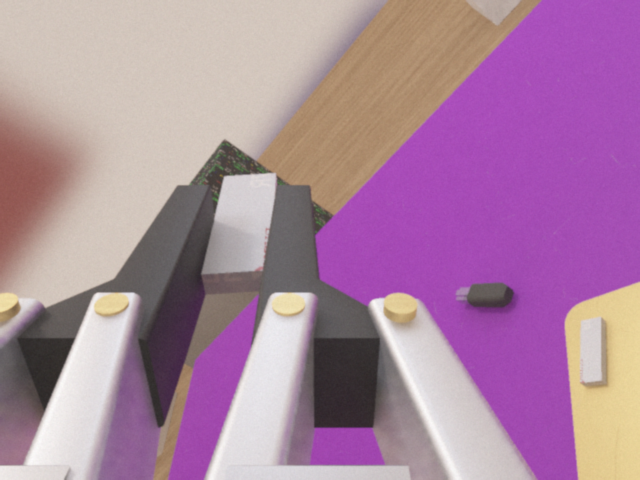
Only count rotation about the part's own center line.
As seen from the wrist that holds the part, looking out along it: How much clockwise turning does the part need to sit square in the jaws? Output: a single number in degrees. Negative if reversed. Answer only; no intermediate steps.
3
